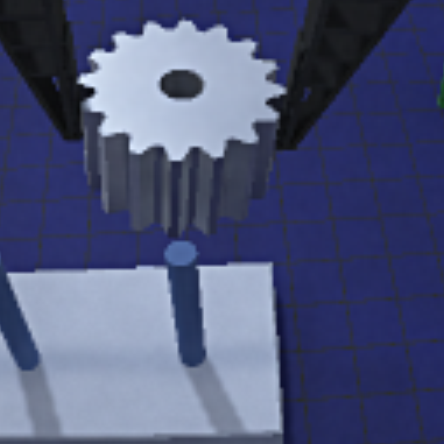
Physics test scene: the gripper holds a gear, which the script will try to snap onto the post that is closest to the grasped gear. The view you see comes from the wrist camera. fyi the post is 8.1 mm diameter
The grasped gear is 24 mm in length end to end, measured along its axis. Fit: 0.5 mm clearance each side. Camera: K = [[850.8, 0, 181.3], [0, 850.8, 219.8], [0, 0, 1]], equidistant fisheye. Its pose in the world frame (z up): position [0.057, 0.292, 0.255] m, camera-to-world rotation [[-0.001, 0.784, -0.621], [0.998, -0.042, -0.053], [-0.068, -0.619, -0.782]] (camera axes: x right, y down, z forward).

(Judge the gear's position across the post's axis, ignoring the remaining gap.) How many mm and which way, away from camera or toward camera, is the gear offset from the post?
2.1 mm toward the camera.
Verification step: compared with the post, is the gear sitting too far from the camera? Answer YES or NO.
NO
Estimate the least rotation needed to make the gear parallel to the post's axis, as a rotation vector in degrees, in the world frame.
[6, -1, 0]
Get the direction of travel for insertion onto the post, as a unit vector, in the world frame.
[0.00, 0.00, -1.00]
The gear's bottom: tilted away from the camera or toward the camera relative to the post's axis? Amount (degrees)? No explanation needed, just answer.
away, 1°
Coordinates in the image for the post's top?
(180, 253)
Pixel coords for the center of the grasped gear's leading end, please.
(178, 163)
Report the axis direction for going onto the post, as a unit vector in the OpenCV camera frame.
[0.07, 0.62, 0.78]
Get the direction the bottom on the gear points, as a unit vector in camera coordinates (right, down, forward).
[-0.03, 0.61, 0.79]
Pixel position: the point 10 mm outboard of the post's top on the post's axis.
(178, 229)
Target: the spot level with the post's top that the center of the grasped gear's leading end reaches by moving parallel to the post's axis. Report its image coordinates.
(188, 259)
